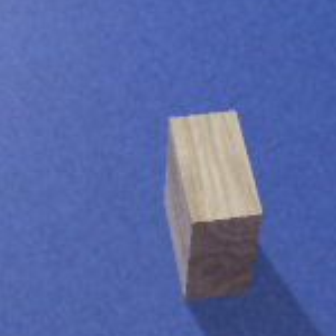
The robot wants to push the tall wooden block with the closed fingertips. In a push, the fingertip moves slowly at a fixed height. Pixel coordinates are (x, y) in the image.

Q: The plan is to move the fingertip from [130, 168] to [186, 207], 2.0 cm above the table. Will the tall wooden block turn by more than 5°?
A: Yes
